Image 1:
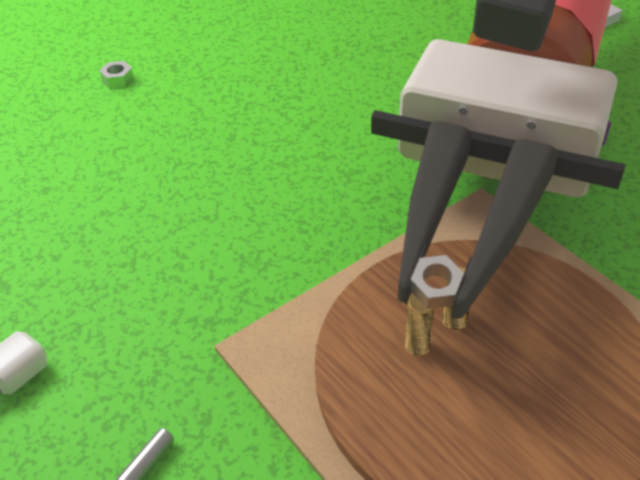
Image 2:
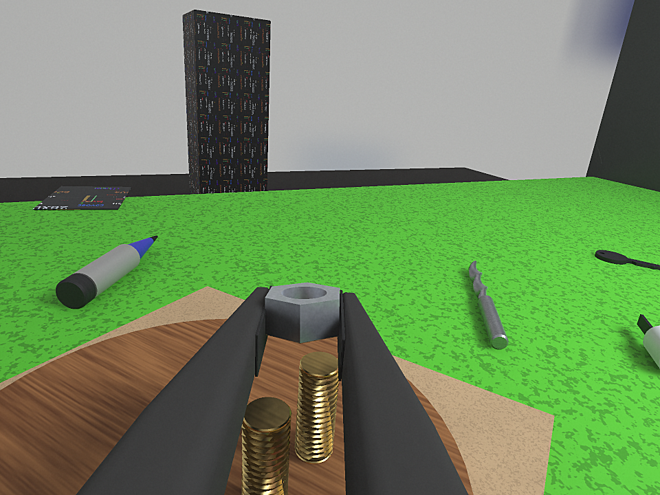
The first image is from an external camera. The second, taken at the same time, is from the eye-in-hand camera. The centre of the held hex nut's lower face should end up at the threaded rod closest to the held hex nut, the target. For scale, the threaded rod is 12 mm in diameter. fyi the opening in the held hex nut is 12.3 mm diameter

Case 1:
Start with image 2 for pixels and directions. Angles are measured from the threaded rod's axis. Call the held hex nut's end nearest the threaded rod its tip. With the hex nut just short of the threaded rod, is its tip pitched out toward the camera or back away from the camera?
Out toward the camera
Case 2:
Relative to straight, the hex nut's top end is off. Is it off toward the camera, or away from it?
away
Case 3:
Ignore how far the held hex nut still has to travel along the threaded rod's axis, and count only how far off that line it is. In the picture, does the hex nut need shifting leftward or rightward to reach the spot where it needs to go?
It needs shifting rightward.
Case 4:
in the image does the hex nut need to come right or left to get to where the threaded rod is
right
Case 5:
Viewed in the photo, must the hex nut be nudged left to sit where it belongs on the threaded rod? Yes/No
No
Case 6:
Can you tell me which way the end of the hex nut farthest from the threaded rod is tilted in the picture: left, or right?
Left
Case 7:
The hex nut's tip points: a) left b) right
b
